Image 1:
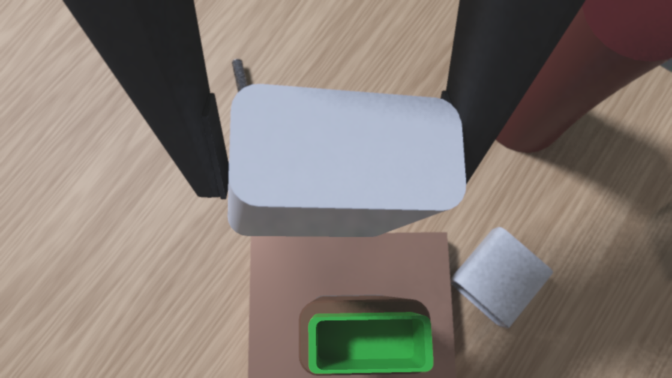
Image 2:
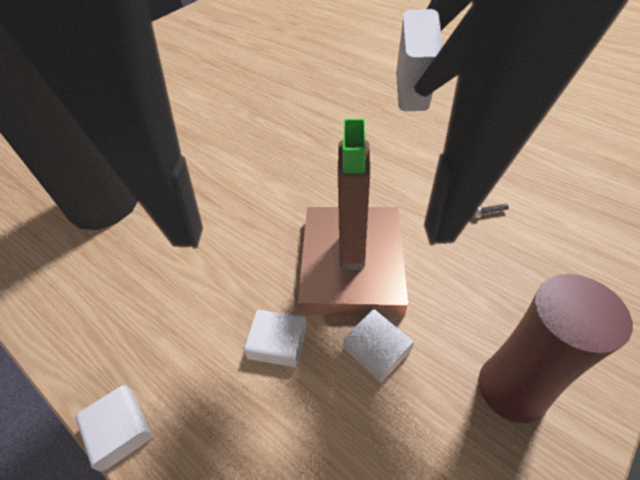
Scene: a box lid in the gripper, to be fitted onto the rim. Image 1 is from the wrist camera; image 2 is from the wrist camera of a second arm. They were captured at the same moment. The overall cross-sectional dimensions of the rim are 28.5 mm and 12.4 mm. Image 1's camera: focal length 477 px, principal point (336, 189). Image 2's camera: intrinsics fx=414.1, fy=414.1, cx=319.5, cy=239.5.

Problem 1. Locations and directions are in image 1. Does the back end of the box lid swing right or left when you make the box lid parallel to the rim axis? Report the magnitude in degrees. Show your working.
Leading end at (310, 196)
30 mm back along its center line: (345, 156)
If it were straight, that would be at (301, 155)
The difference has a component of 44.4 px right
At about 7.01 px/mm, that's 44.4 / 7.01 = 6.3 mm
Its back end leans asin(6.3 / 30) = 12° that way, so its leading end points left
Answer: 12° left
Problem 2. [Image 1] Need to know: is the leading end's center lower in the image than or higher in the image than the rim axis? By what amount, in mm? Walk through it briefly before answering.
Leading end at (310, 196), rim at (370, 344)
Gap along the axis ≈ 19.1 mm
Pushed straight on, it lands at (313, 211)
Its miss has a component of 132.6 px up in the image
Scale that way ≈ 4.3 px/mm
Offset = 132.6 / 4.3 = 30.8 mm
Answer: 30.8 mm higher
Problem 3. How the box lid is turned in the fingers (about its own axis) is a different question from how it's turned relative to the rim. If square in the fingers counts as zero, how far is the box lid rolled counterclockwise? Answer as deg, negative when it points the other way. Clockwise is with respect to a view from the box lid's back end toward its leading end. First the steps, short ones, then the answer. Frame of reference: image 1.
Across its leading end, its midline runs from (228, 194) to (386, 198)
Square in the fingers, that would run from (228, 194) to (386, 198)
So it's rolled about 0°
Answer: 0
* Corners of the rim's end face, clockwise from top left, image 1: (308, 317), (430, 315), (433, 371), (308, 373)
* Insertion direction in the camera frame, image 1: [-0.01, 0.20, 0.98]
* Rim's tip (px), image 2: (354, 133)
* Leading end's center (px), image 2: (412, 88)
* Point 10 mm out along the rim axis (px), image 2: (354, 118)
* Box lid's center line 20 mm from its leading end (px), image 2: (418, 57)
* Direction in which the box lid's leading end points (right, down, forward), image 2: [0.06, 0.45, 0.89]
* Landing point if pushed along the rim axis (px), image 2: (408, 119)
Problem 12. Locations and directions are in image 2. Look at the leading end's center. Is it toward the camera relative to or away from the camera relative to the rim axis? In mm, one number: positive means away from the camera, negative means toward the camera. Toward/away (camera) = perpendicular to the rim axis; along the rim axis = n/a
15.6
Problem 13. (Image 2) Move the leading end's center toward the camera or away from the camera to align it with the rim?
Toward
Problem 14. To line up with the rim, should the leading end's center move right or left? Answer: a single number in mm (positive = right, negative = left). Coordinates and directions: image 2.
-29.8
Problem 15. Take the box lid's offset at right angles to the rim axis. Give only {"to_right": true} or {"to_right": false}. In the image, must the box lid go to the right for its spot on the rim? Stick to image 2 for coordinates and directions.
{"to_right": false}
